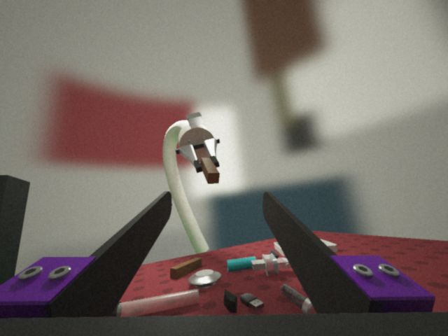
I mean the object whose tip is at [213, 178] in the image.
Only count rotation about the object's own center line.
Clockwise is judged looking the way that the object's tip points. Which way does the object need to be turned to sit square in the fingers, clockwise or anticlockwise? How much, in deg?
Clockwise, 17°
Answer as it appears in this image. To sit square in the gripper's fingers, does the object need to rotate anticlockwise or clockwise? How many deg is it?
Anticlockwise, 17°
